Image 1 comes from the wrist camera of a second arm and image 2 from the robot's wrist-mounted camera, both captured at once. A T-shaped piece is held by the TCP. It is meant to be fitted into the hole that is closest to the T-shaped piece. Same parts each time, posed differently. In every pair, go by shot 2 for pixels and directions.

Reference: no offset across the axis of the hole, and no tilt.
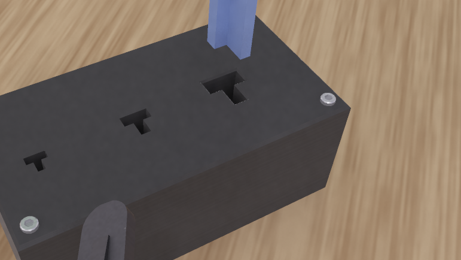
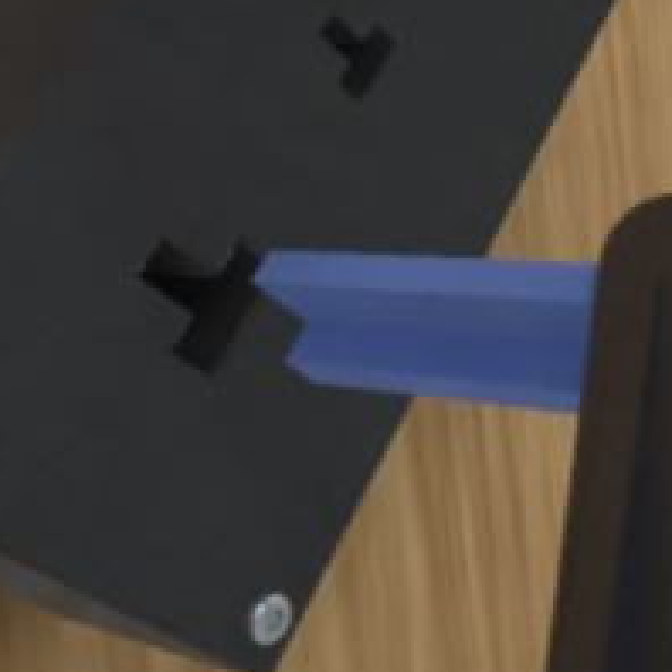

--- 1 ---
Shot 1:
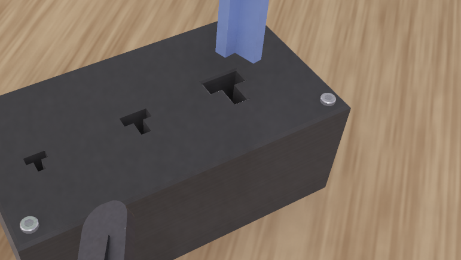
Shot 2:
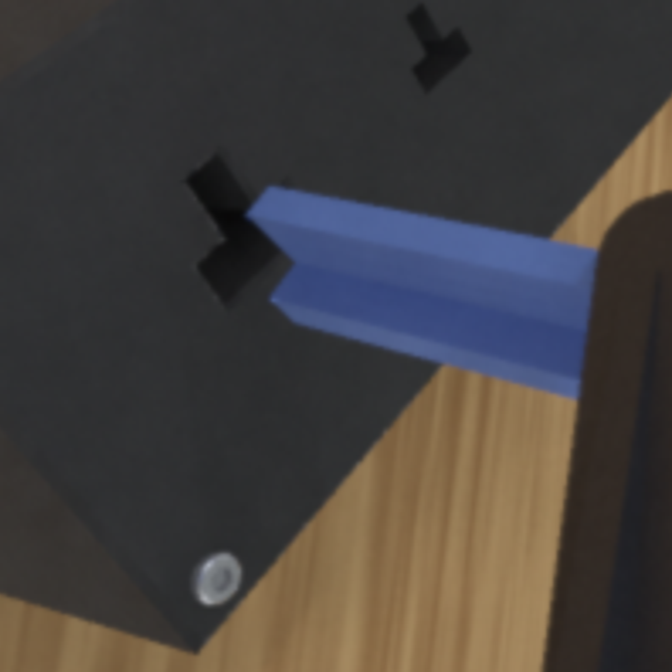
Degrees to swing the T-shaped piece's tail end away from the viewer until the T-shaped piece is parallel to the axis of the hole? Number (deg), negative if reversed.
-0.9

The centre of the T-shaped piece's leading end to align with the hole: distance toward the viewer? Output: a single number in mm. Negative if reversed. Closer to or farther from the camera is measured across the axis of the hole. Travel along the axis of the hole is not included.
-2.7

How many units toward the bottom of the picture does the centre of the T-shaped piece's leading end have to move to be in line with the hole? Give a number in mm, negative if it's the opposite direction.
-2.1

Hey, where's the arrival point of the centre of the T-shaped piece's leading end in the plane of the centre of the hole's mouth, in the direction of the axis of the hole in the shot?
(215, 235)

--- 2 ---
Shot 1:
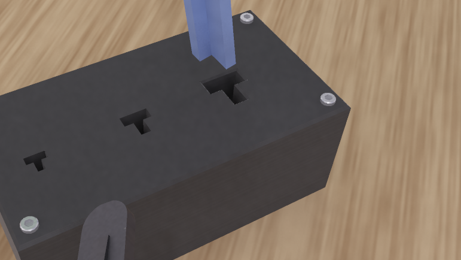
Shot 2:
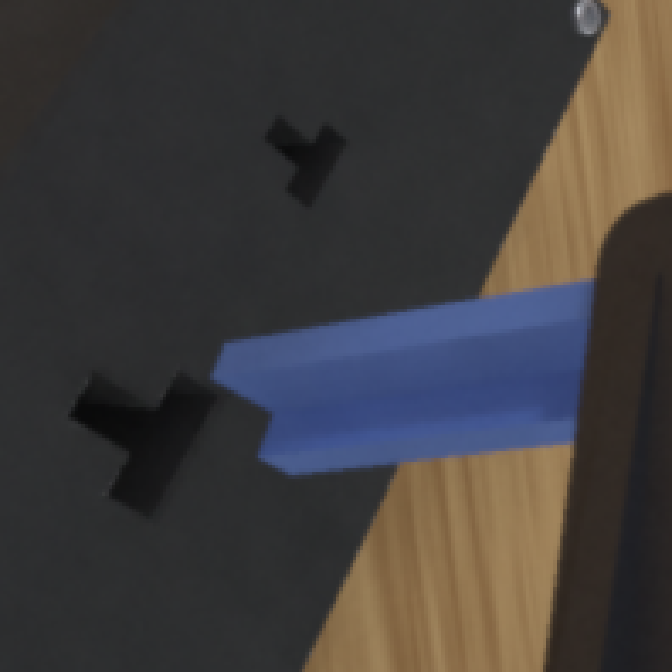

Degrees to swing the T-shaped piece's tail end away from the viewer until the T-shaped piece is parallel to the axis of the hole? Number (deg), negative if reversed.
-3.8

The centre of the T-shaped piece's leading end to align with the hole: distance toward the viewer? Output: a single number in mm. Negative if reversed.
2.2

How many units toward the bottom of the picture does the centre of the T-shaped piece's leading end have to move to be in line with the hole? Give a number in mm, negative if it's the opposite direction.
4.5

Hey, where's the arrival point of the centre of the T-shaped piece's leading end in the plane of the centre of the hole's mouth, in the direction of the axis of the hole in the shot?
(168, 381)
